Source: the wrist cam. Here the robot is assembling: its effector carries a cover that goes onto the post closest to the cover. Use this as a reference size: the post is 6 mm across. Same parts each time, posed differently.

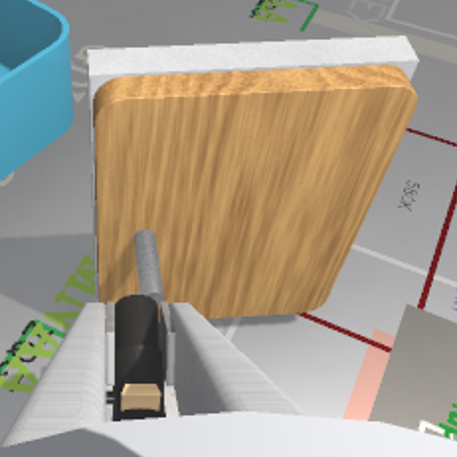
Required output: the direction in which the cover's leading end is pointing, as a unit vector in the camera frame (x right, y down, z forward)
[0.00, -0.81, 0.59]
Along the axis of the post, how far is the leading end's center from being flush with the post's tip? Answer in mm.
1.7 mm

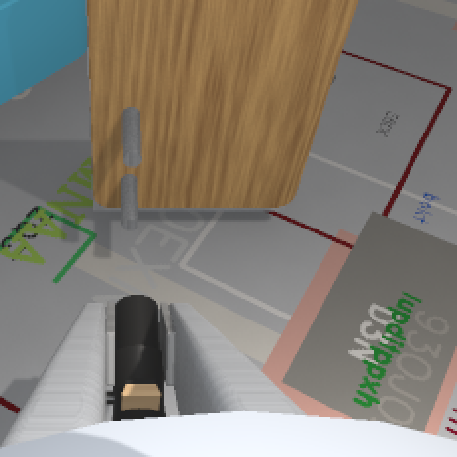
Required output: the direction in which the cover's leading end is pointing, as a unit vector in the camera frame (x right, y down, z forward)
[0.00, -0.81, 0.59]
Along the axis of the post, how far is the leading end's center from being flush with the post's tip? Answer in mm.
53.1 mm

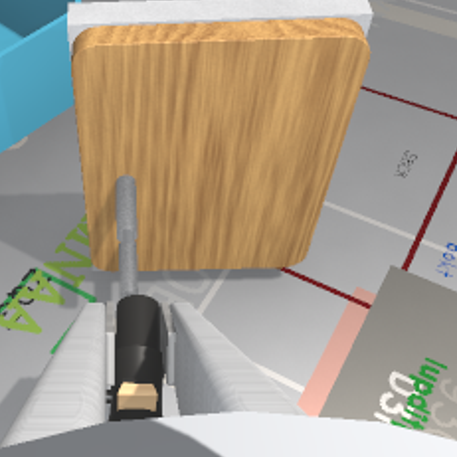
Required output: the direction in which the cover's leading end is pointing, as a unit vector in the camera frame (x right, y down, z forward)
[0.04, -0.81, 0.59]
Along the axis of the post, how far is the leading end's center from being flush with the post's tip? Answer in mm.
25.4 mm

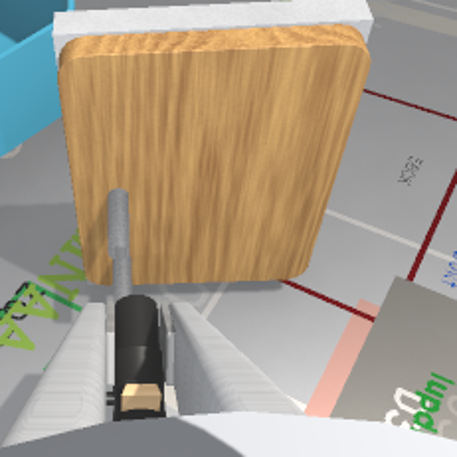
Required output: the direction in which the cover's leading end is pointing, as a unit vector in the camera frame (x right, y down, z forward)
[-0.01, -0.81, 0.59]
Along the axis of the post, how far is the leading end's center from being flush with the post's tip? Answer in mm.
17.2 mm
